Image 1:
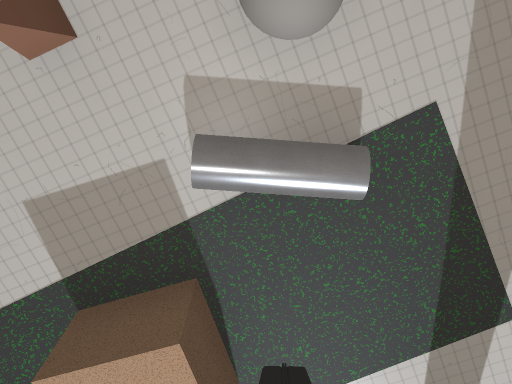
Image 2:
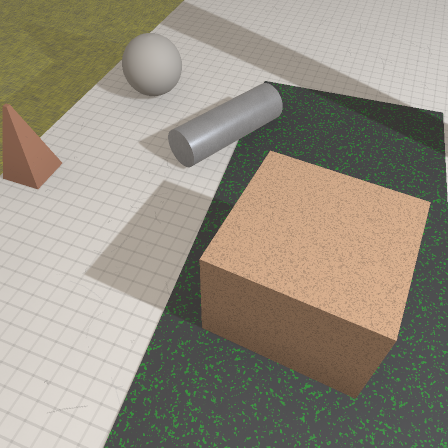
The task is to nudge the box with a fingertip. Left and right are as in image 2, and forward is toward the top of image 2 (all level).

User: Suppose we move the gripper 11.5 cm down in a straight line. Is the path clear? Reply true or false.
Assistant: true
